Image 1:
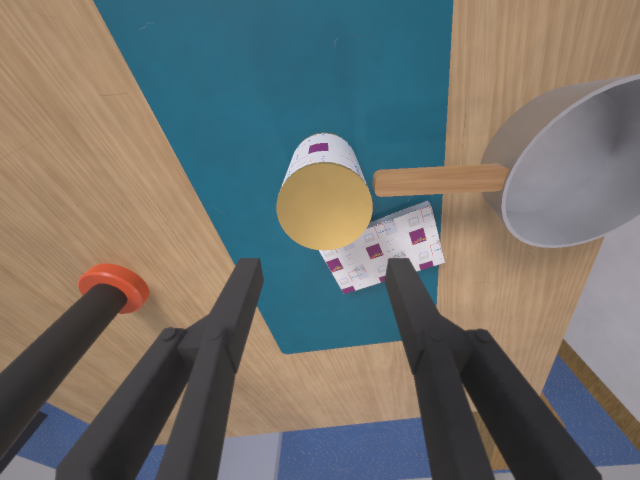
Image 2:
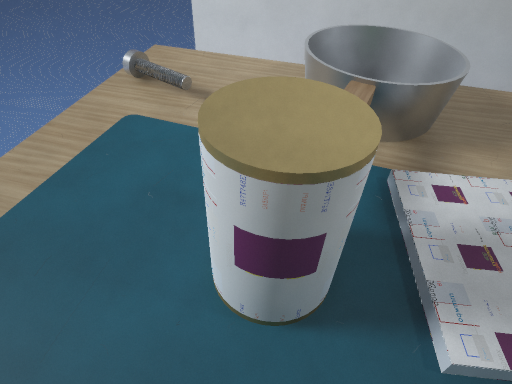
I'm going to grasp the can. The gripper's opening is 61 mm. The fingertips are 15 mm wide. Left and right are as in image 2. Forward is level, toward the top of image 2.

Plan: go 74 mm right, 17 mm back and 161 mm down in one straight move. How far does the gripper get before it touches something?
About 87 mm
